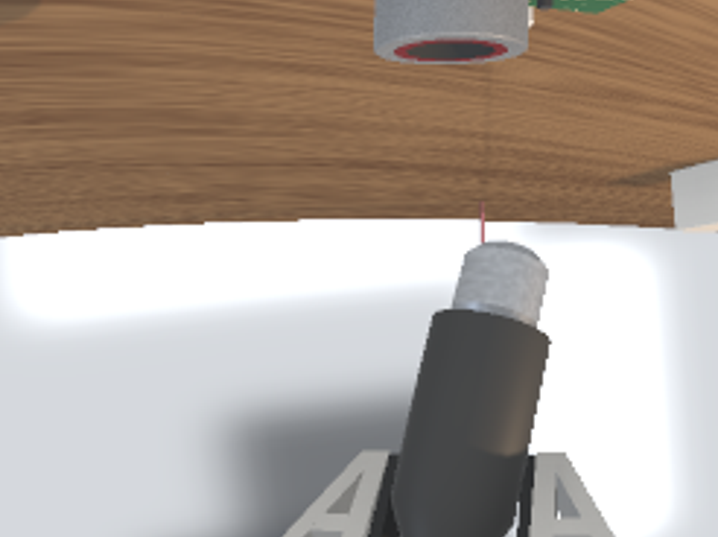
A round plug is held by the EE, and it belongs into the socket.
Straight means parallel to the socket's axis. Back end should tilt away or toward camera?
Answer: away
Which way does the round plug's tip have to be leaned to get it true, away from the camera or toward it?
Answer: Toward
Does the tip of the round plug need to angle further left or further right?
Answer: Further left
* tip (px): (509, 253)
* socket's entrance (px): (450, 51)
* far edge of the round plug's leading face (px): (505, 262)
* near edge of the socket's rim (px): (449, 42)
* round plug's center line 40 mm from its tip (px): (457, 485)
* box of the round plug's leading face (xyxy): [480, 240, 539, 265]
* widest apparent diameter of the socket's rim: 89 px
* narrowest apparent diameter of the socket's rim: 17 px
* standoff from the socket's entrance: 35.2 mm
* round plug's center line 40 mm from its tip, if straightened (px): (515, 474)
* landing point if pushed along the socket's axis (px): (508, 49)
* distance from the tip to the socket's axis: 9.8 mm
